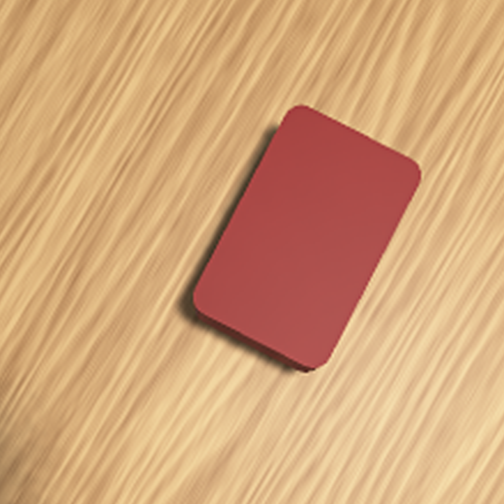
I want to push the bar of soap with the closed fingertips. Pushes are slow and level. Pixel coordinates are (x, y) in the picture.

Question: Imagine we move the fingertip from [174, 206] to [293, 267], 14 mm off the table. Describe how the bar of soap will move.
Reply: It slides, and turns counterclockwise by about 35° (seen from above).

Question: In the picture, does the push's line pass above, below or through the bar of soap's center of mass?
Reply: Below it

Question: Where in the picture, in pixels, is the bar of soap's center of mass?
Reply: [303, 243]

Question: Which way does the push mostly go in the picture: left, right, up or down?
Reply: right
